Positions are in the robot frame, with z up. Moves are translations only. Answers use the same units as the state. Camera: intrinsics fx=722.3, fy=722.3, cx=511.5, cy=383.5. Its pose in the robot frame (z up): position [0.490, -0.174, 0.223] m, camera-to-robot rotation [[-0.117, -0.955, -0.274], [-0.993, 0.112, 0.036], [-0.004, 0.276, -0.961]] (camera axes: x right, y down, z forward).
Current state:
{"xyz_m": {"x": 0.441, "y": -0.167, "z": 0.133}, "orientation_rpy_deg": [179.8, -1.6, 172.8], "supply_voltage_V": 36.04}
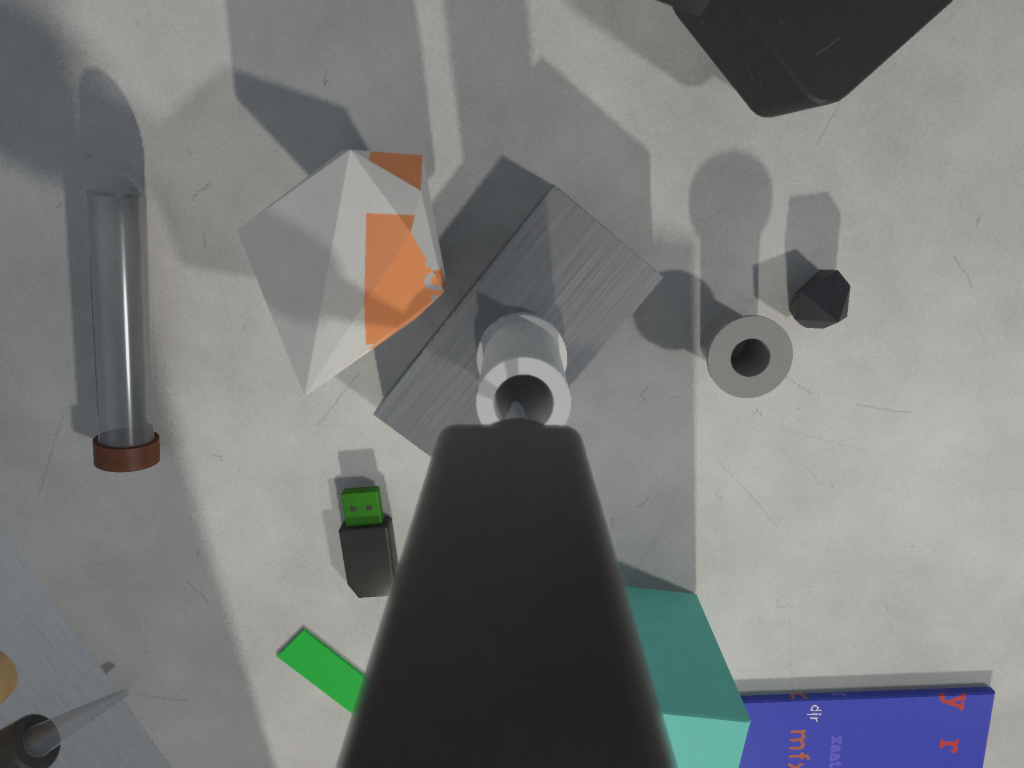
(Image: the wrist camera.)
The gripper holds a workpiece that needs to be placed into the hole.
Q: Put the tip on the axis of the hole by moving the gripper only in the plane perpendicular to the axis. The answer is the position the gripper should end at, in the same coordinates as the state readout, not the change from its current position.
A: {"x": 0.441, "y": -0.169, "z": 0.133}
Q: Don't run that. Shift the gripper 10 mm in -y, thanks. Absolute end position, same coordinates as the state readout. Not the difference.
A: {"x": 0.441, "y": -0.177, "z": 0.133}
